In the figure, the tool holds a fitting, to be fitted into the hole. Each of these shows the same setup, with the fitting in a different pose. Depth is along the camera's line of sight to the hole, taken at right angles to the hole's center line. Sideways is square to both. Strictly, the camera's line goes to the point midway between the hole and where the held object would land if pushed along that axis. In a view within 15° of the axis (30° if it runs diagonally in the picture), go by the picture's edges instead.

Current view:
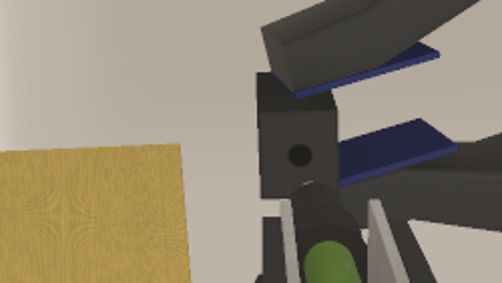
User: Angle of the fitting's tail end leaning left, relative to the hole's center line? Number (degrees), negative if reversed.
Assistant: -1.0
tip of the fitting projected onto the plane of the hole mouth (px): [302, 148]
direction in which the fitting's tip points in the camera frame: [0.01, -0.17, 0.99]

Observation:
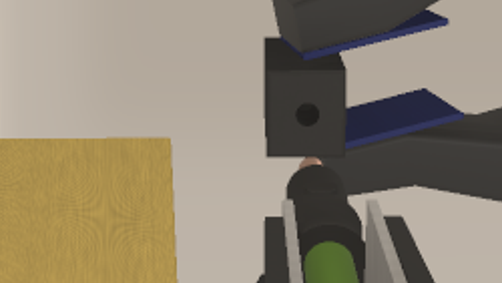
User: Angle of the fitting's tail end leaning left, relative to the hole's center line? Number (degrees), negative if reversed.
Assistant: 0.0
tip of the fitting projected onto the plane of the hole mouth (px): [301, 121]
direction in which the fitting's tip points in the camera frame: [0.01, -0.27, 0.96]

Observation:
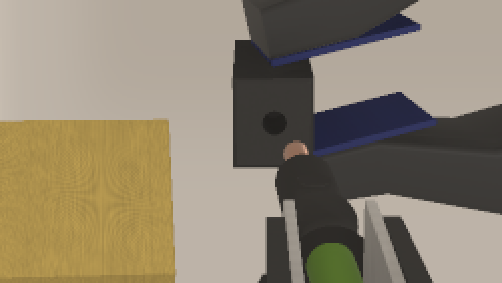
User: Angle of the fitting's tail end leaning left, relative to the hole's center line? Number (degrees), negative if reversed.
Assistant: -3.7
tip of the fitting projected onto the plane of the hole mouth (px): [289, 111]
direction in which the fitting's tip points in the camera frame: [-0.05, -0.33, 0.94]

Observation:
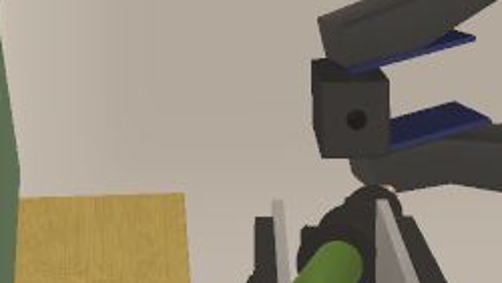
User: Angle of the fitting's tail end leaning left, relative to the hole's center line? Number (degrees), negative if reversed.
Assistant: 14.8
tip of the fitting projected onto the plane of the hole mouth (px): [350, 121]
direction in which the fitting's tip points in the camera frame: [0.27, -0.16, 0.95]

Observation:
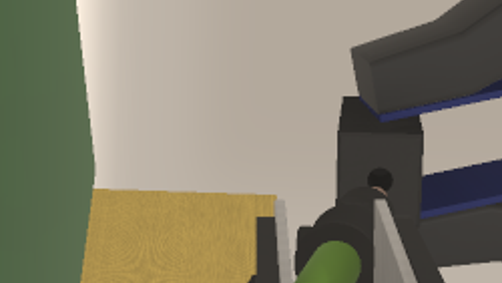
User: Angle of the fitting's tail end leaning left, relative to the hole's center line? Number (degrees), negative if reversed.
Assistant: 6.8
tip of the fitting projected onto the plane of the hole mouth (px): [374, 173]
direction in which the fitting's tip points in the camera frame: [0.24, -0.15, 0.96]

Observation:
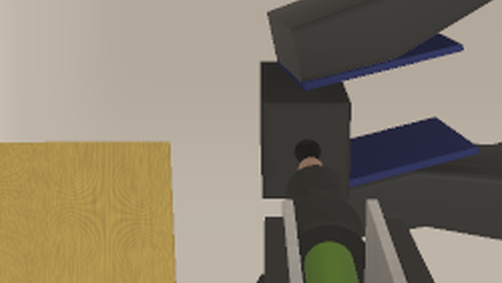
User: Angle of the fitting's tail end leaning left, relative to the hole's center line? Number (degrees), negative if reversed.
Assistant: 0.0
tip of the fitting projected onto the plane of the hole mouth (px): [307, 151]
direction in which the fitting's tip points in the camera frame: [0.01, -0.27, 0.96]

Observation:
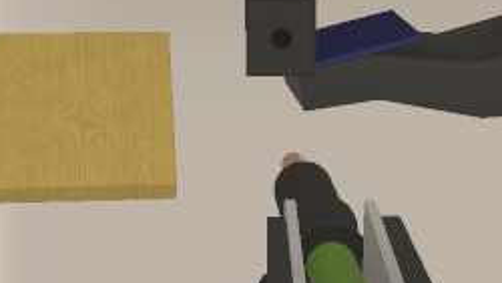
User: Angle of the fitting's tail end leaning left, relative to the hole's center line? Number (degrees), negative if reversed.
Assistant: -4.6
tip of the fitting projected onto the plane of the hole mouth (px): [282, 55]
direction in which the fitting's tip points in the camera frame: [-0.06, -0.29, 0.96]

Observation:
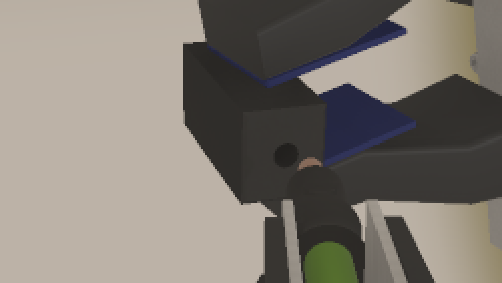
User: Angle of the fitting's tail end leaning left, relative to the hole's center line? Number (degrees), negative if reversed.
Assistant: 8.8
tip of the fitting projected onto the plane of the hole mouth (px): [288, 143]
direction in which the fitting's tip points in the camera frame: [0.01, -0.27, 0.96]
